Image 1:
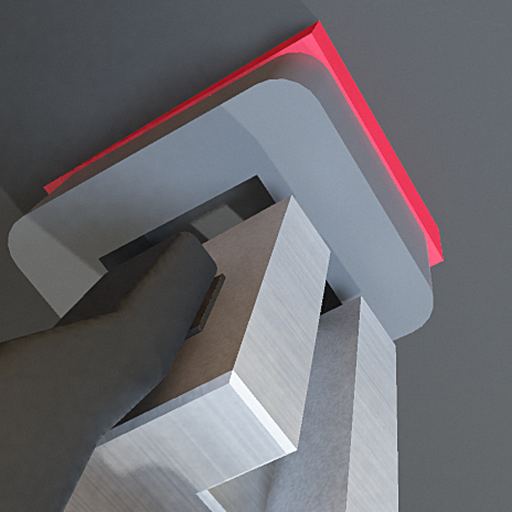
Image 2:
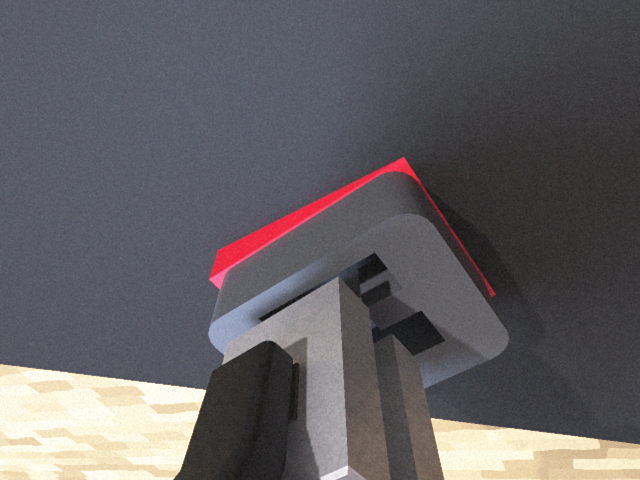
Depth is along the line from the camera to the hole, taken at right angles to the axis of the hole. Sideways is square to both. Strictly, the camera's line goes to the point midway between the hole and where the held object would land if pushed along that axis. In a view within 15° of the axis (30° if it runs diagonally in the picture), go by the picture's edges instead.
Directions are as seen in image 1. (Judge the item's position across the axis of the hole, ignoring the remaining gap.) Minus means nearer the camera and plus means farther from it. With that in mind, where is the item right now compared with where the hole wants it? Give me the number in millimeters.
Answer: -3.2 mm
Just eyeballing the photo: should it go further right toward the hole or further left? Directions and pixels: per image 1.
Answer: It should go further left.
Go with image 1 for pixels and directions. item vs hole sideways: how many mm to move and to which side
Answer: 8.6 mm, left
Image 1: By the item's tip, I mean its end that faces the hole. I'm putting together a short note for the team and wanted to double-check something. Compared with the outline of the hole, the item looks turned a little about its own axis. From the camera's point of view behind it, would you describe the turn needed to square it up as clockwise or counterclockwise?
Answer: Clockwise
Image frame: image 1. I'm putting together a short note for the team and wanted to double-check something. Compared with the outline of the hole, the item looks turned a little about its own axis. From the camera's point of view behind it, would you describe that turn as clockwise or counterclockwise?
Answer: Counterclockwise
